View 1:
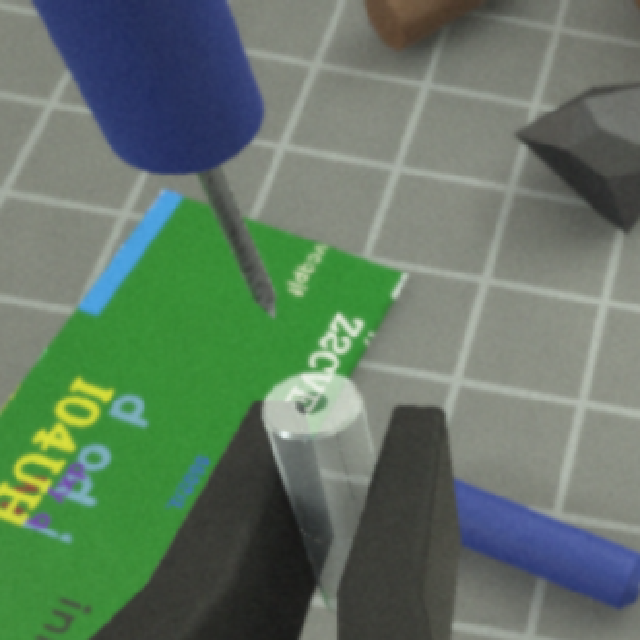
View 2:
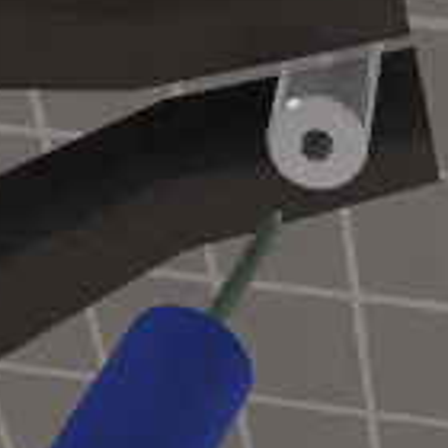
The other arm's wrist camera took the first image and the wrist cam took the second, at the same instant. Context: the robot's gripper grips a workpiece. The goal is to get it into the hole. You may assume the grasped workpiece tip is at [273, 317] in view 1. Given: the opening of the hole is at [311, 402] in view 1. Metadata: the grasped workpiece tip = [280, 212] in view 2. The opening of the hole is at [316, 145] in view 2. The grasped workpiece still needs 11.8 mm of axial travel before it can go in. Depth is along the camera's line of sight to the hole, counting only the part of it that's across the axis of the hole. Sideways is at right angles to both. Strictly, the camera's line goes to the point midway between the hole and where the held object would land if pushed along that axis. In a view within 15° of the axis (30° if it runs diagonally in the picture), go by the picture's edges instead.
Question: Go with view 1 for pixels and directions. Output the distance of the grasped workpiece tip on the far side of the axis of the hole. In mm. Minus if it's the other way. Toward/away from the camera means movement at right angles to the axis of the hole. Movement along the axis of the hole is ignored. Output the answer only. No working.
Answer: -1.8

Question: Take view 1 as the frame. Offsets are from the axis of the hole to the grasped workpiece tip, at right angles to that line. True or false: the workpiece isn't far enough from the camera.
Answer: True

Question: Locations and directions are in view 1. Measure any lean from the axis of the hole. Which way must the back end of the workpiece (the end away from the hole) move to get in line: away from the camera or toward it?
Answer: Away from the camera

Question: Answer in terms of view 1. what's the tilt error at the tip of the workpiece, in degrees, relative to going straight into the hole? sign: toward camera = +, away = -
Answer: -12°

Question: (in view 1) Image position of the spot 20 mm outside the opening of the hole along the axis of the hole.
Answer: [259, 219]

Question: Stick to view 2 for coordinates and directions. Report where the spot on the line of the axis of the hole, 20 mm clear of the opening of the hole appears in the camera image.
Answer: [295, 262]

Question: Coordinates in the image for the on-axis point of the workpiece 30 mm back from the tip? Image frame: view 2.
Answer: [150, 425]

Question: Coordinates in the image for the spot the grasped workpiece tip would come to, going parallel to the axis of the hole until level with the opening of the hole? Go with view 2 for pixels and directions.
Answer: [293, 146]

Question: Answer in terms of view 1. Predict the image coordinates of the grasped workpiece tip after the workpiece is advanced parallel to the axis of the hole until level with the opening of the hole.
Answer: [303, 418]

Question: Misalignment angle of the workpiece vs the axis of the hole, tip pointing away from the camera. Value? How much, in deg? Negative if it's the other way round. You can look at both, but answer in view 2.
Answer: -6

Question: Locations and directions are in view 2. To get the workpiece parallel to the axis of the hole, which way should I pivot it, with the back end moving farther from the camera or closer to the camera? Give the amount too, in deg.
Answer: closer, 6°
